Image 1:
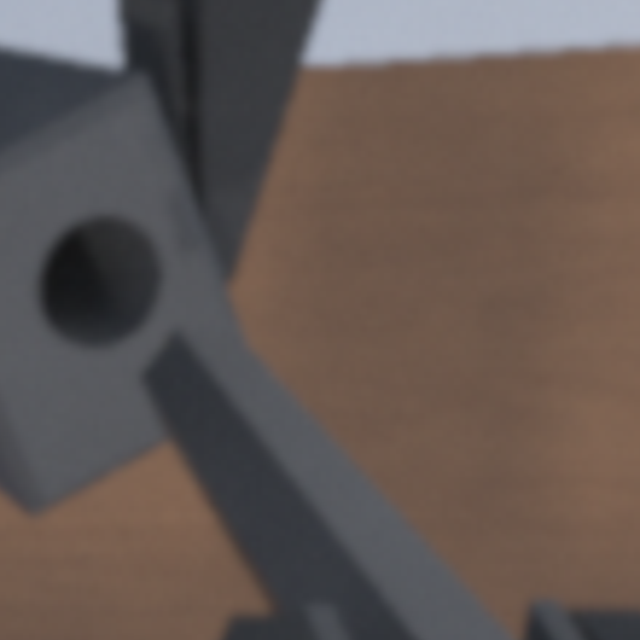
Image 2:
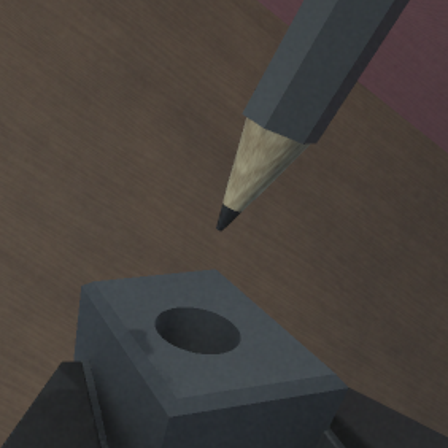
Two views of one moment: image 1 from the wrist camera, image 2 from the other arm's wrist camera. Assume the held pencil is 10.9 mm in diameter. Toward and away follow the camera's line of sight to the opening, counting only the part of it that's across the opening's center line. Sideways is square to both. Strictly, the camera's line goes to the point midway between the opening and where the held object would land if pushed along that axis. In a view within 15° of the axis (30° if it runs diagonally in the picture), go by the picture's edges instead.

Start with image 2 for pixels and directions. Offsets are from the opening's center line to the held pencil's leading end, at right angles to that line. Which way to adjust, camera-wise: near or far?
Near.
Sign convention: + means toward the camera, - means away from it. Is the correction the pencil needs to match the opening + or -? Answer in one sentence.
The correction is +.
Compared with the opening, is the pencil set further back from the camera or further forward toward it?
Further back
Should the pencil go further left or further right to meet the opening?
right
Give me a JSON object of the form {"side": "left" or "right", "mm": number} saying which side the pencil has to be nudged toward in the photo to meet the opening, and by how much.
{"side": "right", "mm": 0.6}
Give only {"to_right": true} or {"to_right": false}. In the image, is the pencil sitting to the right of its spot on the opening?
{"to_right": false}
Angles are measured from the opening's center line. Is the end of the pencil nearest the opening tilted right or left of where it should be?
left
